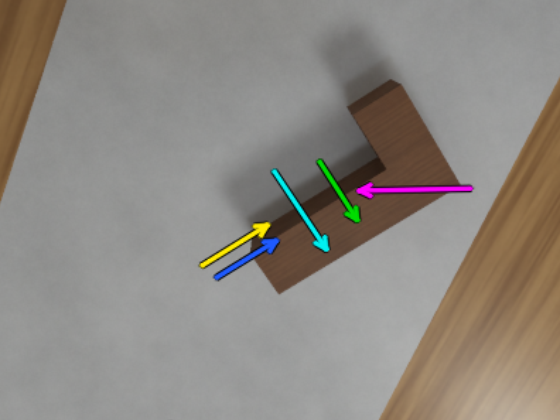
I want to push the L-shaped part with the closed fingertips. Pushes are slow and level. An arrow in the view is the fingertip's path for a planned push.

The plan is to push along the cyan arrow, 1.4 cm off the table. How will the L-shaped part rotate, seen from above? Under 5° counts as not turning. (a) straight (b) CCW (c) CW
b
